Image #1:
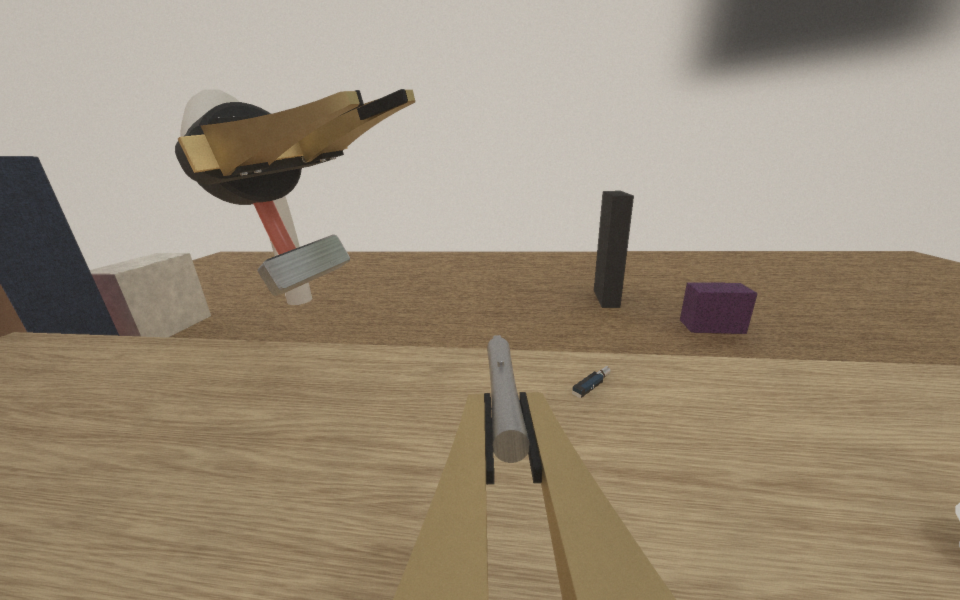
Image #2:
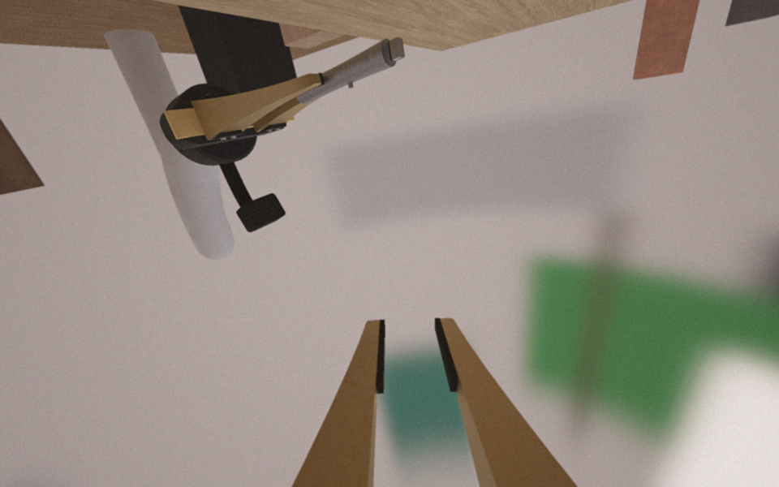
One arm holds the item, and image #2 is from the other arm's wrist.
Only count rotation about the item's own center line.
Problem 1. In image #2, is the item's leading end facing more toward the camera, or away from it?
Toward

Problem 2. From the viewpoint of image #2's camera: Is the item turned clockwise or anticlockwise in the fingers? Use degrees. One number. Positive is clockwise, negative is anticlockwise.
4

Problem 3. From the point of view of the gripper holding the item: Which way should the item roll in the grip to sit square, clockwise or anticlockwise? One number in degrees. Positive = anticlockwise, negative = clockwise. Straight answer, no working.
-4

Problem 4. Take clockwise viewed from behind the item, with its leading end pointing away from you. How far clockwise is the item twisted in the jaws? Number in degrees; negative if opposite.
-4
